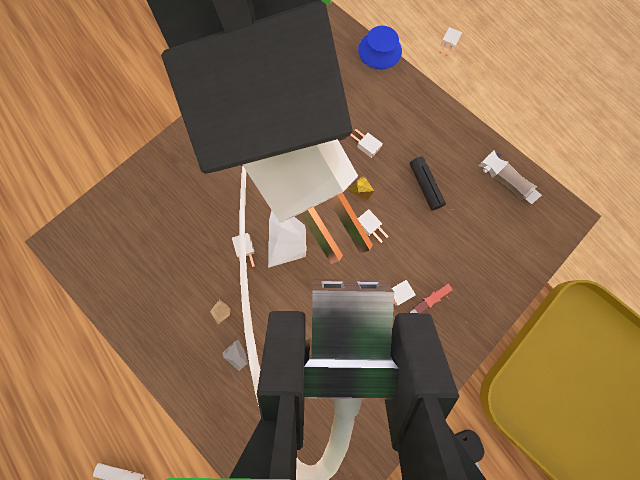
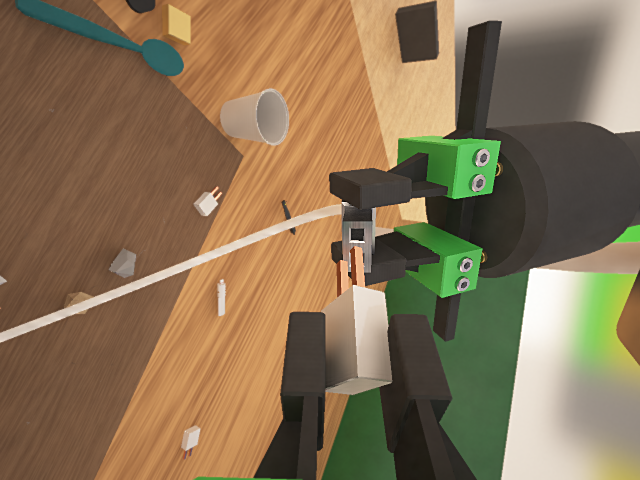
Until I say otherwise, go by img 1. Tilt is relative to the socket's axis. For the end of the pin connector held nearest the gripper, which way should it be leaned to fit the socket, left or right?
right
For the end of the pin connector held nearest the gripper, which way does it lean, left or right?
left
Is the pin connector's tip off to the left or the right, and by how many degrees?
The right, 31°
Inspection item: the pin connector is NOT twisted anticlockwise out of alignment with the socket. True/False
True
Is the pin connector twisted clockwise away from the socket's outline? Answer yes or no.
Yes
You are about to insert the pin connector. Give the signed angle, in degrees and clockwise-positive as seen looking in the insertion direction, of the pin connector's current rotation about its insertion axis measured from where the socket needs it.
+31°
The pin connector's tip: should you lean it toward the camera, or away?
toward
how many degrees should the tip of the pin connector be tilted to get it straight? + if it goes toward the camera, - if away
+10°
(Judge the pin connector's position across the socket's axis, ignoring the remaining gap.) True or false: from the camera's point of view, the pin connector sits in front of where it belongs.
False
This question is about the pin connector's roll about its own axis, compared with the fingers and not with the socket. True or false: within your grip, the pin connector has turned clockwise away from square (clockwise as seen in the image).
True
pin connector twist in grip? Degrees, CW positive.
+25°
